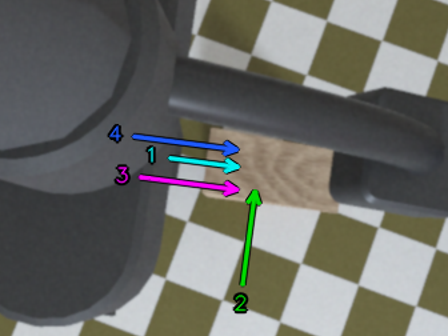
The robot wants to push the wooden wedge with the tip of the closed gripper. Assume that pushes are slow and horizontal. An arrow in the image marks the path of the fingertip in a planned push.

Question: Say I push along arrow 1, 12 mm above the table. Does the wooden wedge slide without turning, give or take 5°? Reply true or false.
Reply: true
